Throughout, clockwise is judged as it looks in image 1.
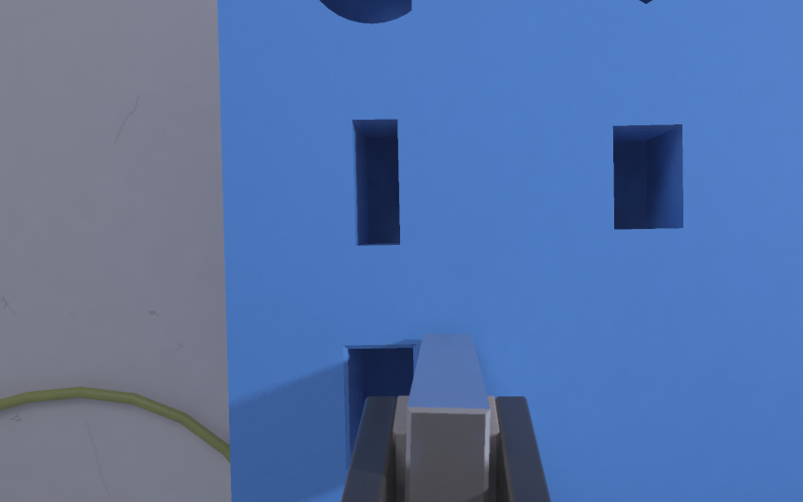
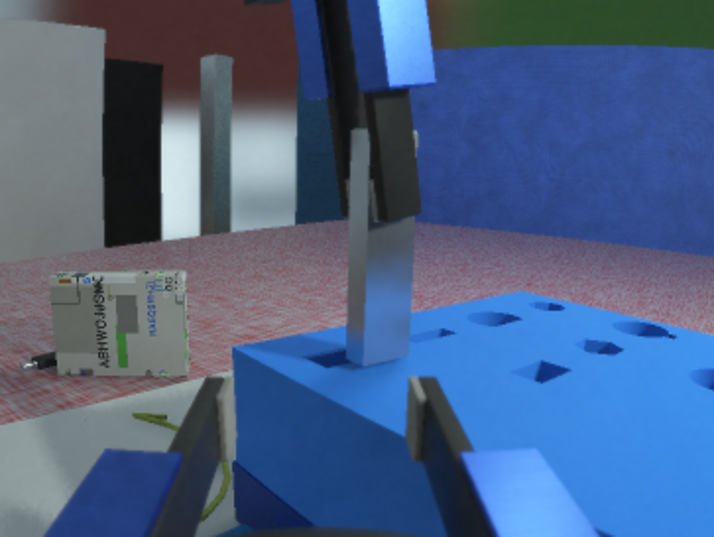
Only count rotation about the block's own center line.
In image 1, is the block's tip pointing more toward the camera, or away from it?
Away
